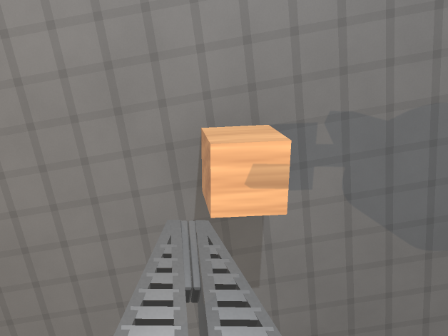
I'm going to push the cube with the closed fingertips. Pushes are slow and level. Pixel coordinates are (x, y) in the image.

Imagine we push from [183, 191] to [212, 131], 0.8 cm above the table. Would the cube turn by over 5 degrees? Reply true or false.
true
